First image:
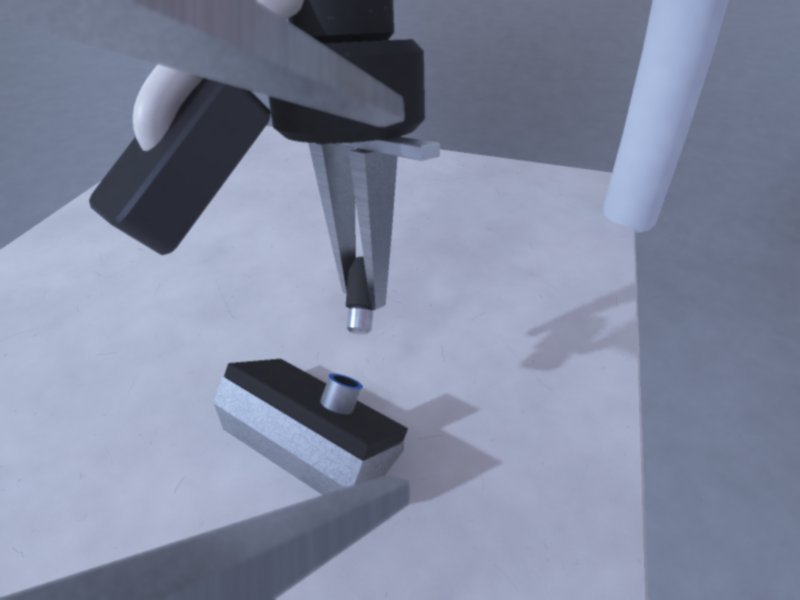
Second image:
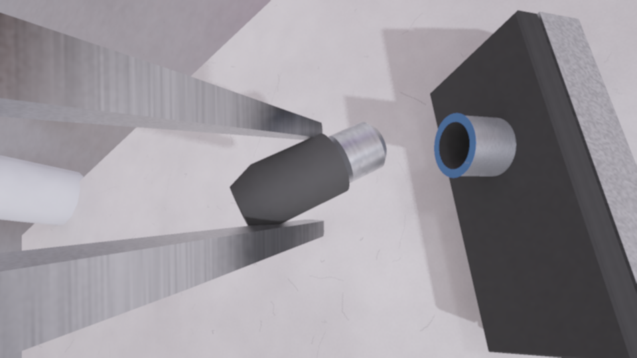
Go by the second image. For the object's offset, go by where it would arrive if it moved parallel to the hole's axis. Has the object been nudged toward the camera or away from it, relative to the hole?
Toward it
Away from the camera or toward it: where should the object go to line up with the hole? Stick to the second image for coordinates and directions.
Away from it
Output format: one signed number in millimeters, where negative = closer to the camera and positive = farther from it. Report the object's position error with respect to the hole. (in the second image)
-3
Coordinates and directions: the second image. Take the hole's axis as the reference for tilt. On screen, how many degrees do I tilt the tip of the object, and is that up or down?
25°, down
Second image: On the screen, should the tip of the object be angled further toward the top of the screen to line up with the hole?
No
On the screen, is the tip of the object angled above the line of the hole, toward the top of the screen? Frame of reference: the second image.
Yes
